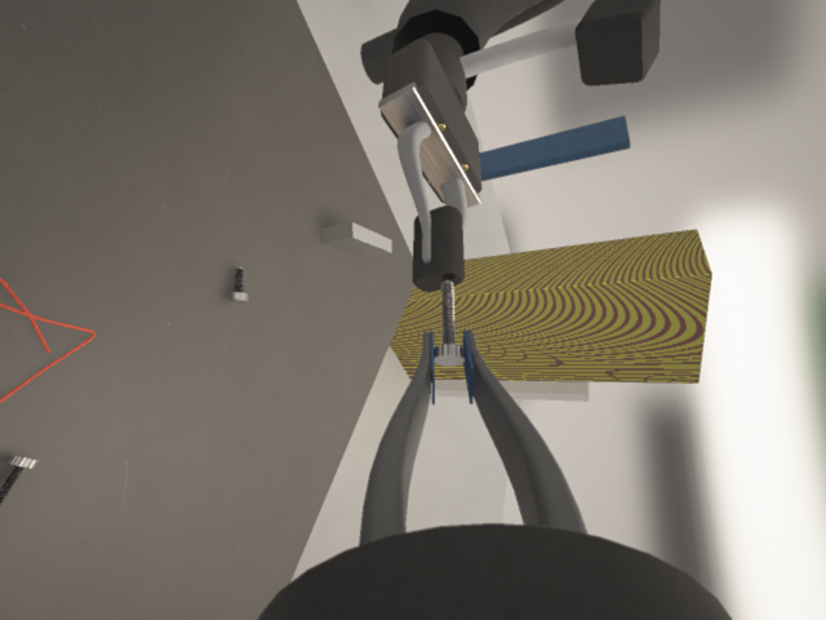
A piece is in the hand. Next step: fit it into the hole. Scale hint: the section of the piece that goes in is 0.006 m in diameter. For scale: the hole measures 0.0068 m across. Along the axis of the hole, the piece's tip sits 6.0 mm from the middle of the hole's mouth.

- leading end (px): (447, 283)
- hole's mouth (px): (448, 276)
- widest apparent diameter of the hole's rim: 13 px
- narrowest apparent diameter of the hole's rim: 7 px
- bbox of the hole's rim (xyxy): [441, 273, 455, 280]
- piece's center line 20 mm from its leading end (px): (448, 319)
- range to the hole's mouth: 20.2 cm
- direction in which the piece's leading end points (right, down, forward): [0.03, -0.88, 0.48]
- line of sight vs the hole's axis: 57°
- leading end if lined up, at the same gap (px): (448, 286)
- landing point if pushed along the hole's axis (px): (447, 273)
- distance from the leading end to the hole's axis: 2.9 mm
